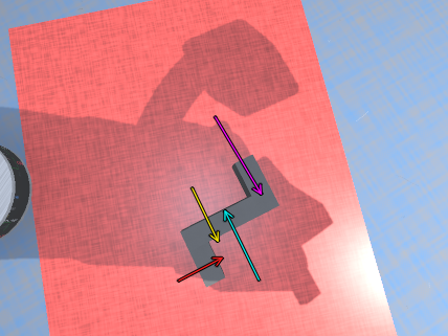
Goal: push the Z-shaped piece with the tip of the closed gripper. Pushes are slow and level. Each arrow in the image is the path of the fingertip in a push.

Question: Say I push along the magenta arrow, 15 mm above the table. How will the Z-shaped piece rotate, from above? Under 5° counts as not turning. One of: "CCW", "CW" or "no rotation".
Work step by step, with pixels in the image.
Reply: The push goes from [215, 117] to [261, 193].
In the image, it goes mostly down.
The center of mass is at [228, 218].
The push's line passes right of the center of mass.
Pushing down, right of the center of mass, turns it clockwise.
Answer: CW
